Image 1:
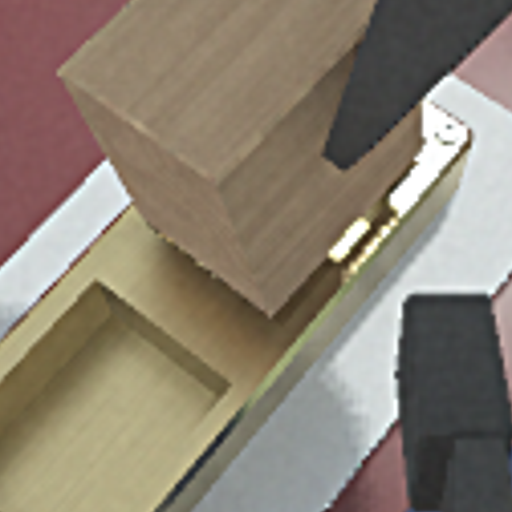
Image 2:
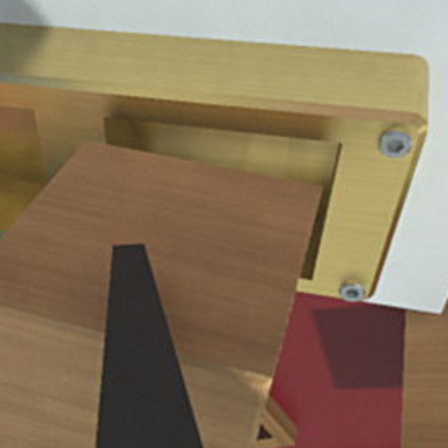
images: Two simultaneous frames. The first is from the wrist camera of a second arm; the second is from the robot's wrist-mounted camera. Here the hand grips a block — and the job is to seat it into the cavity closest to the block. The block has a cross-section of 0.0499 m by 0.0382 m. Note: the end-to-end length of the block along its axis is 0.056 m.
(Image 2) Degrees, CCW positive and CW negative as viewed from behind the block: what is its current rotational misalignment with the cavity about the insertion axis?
-2.8°
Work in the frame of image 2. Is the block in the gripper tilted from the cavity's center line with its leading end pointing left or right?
Right
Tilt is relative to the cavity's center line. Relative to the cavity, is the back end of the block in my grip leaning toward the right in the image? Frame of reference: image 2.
No
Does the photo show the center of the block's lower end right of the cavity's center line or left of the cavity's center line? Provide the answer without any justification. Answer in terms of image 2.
Left
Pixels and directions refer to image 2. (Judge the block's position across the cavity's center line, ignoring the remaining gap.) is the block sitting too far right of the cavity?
no
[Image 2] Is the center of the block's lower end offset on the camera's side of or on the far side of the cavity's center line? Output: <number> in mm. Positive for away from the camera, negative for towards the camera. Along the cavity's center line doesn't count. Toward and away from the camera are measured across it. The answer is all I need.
2
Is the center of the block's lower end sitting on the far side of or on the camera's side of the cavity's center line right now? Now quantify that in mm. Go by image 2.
Far side, 2 mm
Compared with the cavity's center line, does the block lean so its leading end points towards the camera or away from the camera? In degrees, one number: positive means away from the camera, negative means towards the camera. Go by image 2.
7.0
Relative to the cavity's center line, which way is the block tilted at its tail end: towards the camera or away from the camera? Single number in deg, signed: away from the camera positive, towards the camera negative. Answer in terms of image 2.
-7.0
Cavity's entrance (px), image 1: (285, 193)
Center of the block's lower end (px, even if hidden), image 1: (282, 184)
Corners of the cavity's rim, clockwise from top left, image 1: (287, 72), (421, 162), (282, 326), (146, 224)
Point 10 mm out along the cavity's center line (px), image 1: (284, 172)
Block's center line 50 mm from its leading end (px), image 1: (240, 44)
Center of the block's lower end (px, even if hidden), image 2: (191, 237)
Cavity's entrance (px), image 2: (214, 203)
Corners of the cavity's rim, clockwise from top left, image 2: (103, 117), (342, 143), (312, 280), (116, 249)
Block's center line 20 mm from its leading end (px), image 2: (165, 290)
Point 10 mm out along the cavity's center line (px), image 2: (204, 231)
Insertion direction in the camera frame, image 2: [0.29, -0.74, 0.61]
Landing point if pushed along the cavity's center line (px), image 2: (202, 207)
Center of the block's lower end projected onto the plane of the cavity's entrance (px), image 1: (283, 206)
